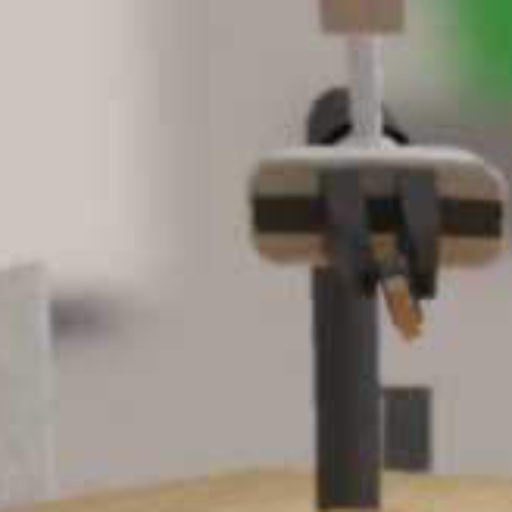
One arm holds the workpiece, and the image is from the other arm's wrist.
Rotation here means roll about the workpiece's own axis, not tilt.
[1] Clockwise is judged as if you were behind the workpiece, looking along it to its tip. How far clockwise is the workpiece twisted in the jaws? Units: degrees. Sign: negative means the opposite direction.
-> 19

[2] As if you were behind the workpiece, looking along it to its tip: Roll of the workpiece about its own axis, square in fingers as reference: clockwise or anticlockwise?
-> Clockwise

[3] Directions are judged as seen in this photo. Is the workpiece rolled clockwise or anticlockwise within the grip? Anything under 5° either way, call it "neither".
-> Anticlockwise
